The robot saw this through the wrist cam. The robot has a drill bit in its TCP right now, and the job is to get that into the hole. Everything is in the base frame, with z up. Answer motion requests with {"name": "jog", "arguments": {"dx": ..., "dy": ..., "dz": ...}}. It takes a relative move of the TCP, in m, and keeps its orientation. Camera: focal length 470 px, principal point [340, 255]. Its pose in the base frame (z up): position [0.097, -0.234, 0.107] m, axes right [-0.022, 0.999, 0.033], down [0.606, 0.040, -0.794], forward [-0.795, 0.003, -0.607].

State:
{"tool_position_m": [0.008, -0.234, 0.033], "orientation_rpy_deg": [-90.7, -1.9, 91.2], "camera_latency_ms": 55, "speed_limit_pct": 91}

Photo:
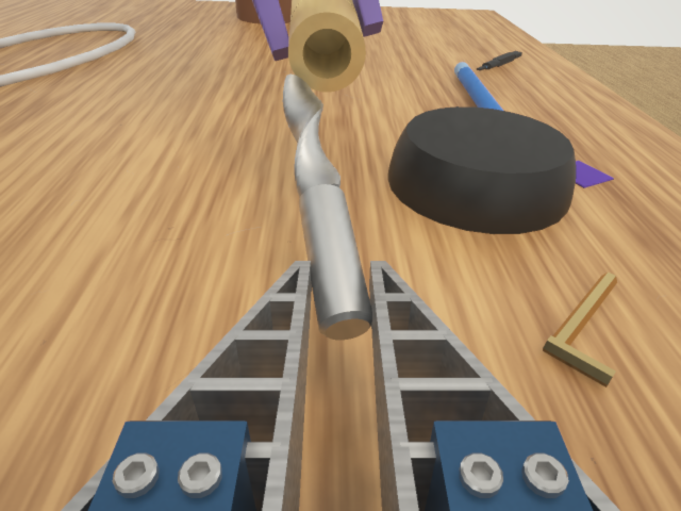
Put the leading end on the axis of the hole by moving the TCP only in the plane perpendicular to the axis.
{"name": "jog", "arguments": {"dx": 0.000, "dy": 0.009, "dz": 0.010}}
